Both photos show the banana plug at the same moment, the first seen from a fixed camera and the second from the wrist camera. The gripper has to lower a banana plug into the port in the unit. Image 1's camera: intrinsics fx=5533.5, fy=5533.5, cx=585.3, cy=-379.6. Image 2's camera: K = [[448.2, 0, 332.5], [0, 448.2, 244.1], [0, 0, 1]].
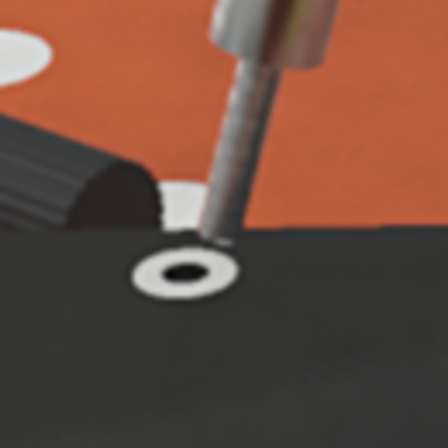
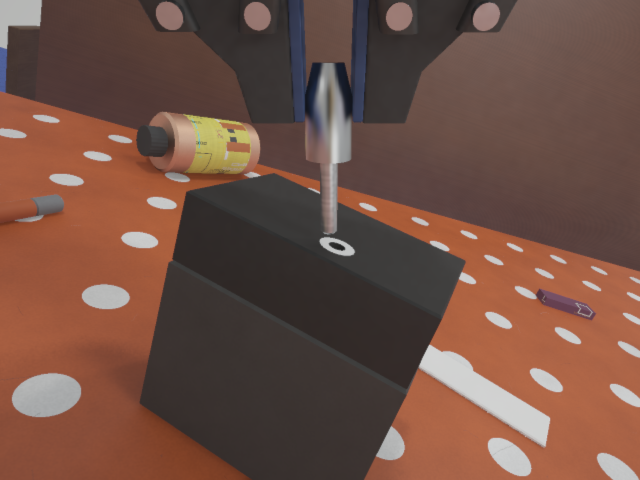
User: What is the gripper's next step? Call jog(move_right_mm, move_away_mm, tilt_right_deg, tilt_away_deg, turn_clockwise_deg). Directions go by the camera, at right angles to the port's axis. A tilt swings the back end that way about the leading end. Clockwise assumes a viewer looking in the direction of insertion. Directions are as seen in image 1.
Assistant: jog(-3.0, -0.7, -17, -6, 0)
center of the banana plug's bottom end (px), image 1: (217, 238)
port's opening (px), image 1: (185, 273)
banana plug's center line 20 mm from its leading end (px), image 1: (272, 25)
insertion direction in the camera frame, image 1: [0.04, 0.94, 0.34]
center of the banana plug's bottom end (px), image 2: (328, 232)
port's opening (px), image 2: (337, 246)
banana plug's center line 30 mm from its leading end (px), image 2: (328, 102)
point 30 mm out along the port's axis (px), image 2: (380, 127)
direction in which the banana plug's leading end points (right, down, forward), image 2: [0.00, 0.92, 0.40]
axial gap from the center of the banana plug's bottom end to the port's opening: 2.9 mm
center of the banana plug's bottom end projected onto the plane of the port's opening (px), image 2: (325, 242)
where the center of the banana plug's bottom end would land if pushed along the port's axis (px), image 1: (219, 267)
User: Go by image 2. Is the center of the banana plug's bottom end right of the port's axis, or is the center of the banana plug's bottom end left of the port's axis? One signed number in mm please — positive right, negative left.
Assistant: -3.1
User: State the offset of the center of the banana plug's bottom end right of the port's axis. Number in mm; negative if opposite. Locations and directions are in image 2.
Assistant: -3.1
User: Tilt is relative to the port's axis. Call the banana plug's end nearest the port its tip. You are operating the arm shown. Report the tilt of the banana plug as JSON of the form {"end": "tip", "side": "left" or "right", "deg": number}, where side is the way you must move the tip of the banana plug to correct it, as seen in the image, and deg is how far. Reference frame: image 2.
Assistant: {"end": "tip", "side": "left", "deg": 18}
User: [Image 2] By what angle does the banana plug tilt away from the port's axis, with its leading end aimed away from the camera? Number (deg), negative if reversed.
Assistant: 3
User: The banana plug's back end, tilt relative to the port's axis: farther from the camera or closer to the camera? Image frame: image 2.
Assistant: closer
